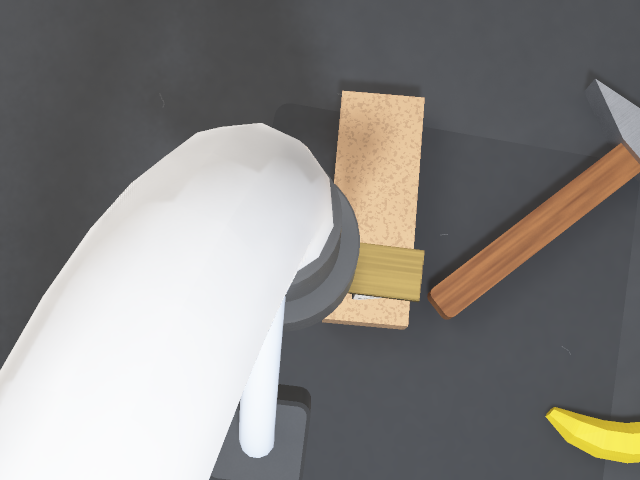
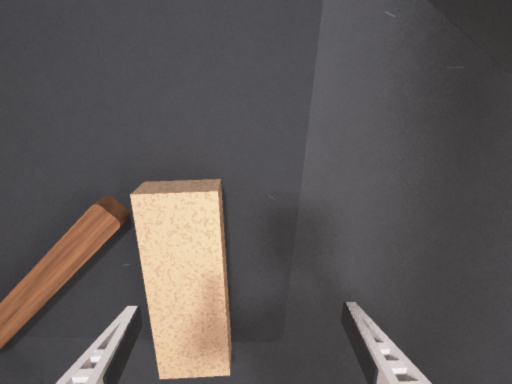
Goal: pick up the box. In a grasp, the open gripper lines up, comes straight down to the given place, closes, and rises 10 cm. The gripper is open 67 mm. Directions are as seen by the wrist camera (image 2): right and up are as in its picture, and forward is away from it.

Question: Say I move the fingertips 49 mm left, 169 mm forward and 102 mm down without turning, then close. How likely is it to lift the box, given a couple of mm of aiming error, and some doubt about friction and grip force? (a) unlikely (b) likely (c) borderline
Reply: b
